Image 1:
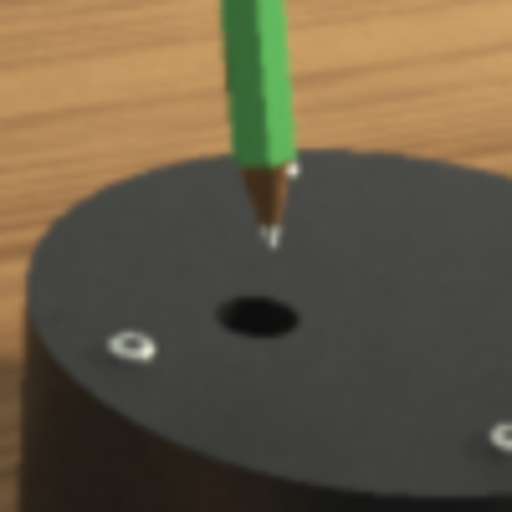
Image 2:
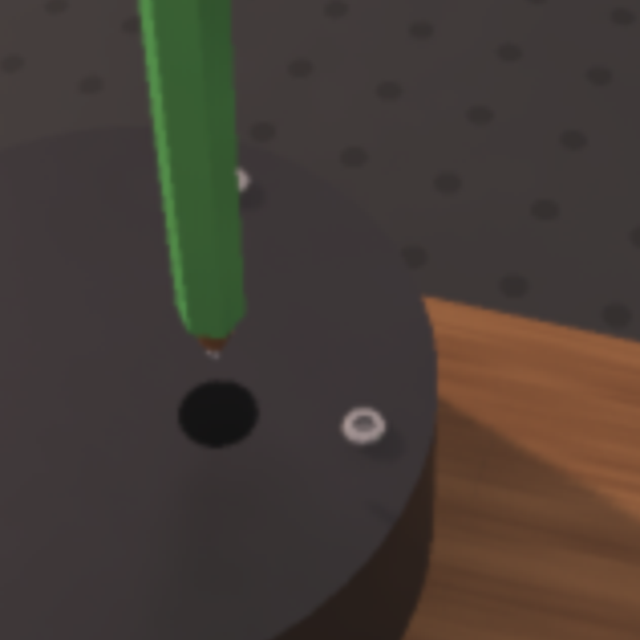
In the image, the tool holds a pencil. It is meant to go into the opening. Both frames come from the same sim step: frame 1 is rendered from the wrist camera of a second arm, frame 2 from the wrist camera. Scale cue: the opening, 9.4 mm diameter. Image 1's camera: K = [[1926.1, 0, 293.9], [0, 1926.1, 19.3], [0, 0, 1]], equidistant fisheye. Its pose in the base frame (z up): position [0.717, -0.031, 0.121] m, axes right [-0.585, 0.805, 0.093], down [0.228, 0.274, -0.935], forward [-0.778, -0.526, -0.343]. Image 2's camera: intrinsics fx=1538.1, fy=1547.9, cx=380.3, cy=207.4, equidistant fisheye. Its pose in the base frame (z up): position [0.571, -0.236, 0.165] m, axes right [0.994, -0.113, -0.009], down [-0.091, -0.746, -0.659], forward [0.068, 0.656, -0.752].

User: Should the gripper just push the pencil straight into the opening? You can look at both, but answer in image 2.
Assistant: No. Tilt the pencil's top 10 degrees further from the camera, pivoting on its leading end. Shift the pencil 1.3 mm nearer to the camera. Then slide it straight in.
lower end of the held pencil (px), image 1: (271, 248)
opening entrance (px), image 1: (257, 316)
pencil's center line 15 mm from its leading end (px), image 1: (260, 117)
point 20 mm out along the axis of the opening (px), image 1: (273, 153)
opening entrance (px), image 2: (218, 413)
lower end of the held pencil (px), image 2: (215, 355)
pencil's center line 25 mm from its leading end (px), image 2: (204, 240)
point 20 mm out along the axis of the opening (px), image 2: (200, 307)
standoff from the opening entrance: 9.4 mm
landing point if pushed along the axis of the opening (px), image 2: (223, 402)
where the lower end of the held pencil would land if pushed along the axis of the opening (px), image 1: (263, 323)
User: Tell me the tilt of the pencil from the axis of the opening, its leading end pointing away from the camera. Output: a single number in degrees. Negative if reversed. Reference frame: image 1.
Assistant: -4
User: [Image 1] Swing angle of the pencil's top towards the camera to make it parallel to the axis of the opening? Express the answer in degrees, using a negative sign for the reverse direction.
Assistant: 4
